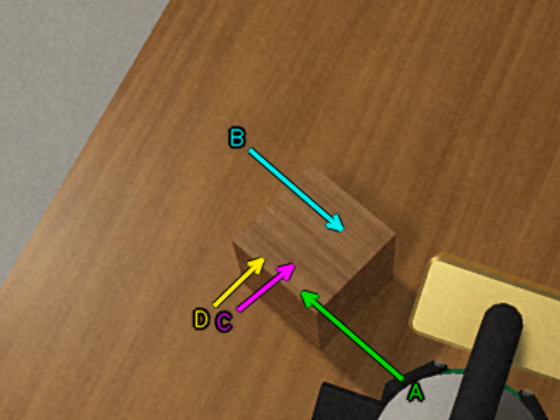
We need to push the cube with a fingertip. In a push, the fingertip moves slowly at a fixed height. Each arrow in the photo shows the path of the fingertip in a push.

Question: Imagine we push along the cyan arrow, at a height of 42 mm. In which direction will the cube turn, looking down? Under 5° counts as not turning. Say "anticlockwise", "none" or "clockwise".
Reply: clockwise
